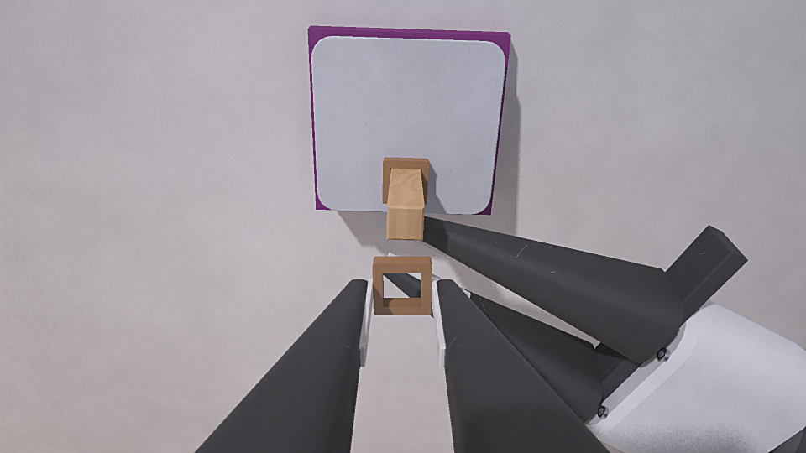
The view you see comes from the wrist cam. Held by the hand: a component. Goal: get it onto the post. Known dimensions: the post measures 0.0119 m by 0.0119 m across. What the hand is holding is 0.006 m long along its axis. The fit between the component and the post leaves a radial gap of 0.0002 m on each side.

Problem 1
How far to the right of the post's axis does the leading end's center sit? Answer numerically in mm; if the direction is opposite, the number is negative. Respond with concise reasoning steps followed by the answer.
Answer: Leading end at (402, 281), post at (405, 224)
Gap along the axis ≈ 3.6 mm
Pushed straight on, it lands at (402, 276)
Its miss has a component of 2.3 px to the left
Scale that way ≈ 3.05 px/mm
Offset = 2.3 / 3.05 = 0.8 mm
So: -0.8

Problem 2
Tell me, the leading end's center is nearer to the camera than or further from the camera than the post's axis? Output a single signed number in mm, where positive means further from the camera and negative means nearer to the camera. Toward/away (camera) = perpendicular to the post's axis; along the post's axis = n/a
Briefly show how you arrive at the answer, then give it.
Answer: Leading end at (402, 281), post at (405, 224)
Gap along the axis ≈ 3.6 mm
Pushed straight on, it lands at (402, 276)
Its miss has a component of 52.1 px further from the camera
Scale that way ≈ 2.75 px/mm
Offset = 52.1 / 2.75 = 18.9 mm
So: +18.9

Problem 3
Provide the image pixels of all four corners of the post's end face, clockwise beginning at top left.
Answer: (389, 208), (422, 209), (420, 239), (388, 238)

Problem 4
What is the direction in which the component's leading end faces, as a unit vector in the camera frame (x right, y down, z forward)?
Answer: [0.00, -0.36, 0.93]

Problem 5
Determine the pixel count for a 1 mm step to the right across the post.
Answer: 3.1

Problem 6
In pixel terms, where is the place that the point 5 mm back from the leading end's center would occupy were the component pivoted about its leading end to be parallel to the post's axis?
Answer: (402, 289)
